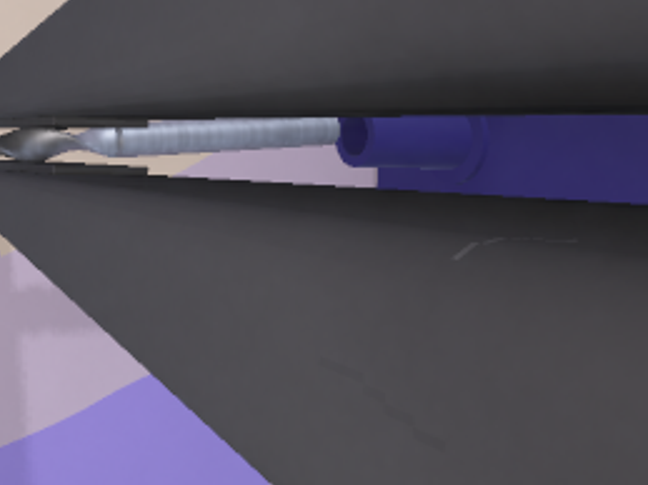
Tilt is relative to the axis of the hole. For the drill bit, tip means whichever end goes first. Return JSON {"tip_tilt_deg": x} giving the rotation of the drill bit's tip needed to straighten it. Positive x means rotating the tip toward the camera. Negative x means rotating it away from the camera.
{"tip_tilt_deg": -3}
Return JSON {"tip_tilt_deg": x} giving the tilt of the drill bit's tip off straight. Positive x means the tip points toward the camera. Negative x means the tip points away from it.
{"tip_tilt_deg": 3}
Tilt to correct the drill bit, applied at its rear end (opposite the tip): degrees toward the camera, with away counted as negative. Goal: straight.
3°
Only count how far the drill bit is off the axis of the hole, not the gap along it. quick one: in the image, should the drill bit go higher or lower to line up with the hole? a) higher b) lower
b
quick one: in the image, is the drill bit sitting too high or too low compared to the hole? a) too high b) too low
a
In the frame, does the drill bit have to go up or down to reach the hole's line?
It has to go down in the frame.
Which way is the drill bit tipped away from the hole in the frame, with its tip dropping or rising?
rising
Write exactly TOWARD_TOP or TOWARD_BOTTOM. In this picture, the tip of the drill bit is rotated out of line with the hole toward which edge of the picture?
TOWARD_TOP
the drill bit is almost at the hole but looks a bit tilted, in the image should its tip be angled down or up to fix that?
its tip should be angled down.
